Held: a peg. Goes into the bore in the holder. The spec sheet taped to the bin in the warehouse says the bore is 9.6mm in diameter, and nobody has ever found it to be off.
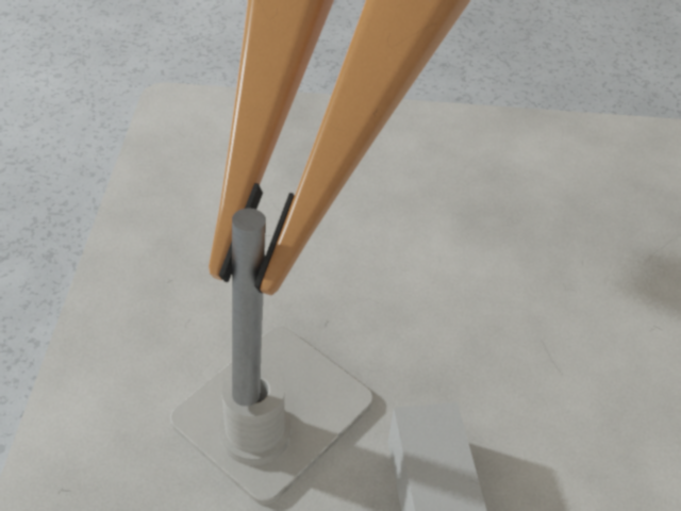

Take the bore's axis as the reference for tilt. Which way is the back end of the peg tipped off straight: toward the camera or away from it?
The back end is tipped away from the camera.
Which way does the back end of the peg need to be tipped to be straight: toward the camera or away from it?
The back end needs to be tipped toward the camera.
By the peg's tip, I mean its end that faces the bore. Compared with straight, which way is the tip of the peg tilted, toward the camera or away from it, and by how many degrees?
Toward the camera, 2°
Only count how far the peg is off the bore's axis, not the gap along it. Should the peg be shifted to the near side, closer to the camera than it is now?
No
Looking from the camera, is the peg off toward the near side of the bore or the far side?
Near side
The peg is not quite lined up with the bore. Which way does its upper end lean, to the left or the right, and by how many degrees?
To the right, 3°
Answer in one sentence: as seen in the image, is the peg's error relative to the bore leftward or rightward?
Its error is leftward.
